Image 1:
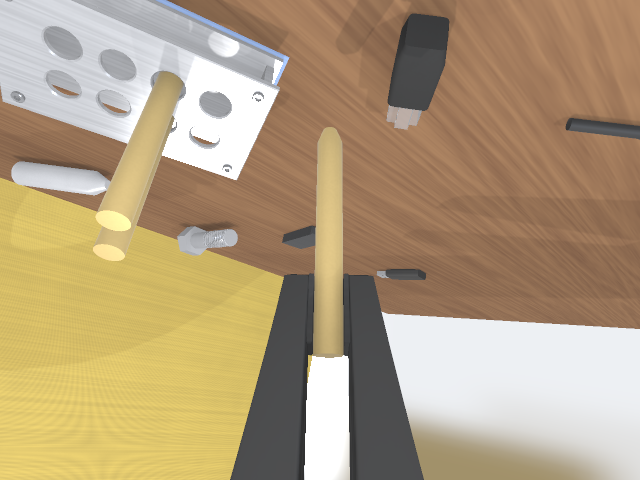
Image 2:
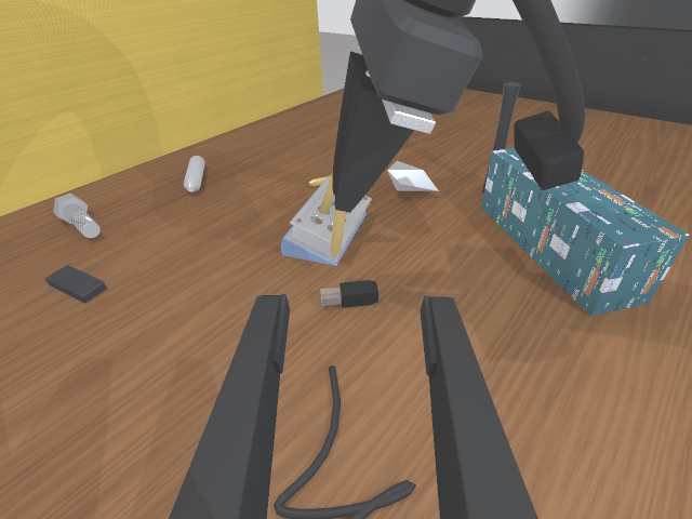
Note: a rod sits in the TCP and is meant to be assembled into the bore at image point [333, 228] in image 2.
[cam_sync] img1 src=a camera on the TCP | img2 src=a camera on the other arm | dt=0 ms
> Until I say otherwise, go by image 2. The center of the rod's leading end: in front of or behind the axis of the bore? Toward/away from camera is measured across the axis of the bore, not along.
In front
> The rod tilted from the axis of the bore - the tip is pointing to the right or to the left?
Right
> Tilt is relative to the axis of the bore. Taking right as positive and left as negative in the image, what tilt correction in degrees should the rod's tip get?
-11.8°
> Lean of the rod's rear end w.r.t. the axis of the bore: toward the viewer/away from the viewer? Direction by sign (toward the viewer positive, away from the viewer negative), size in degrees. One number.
+4.5
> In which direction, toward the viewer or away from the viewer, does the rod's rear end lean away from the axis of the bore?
Toward
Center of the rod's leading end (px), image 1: (330, 131)
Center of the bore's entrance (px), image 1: (215, 105)
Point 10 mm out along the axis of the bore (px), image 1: (210, 123)
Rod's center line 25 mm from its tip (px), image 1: (329, 194)
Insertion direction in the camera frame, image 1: [0.02, -0.80, 0.60]
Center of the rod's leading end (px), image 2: (335, 255)
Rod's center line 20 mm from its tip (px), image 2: (337, 236)
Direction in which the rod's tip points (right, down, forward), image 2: [-0.10, 0.68, 0.73]
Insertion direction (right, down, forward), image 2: [-0.31, 0.67, 0.68]
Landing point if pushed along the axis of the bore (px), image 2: (332, 262)
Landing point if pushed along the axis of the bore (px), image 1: (330, 116)
